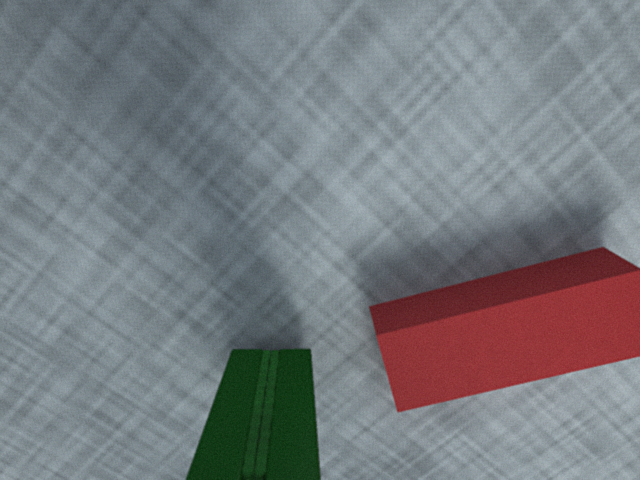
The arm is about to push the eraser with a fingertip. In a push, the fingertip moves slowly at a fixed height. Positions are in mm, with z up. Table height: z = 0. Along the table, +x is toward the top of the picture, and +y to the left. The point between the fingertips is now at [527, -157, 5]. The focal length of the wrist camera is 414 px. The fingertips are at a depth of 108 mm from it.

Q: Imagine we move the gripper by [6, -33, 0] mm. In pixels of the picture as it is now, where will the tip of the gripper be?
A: [400, 359]

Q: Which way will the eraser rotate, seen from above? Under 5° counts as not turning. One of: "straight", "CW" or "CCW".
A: straight
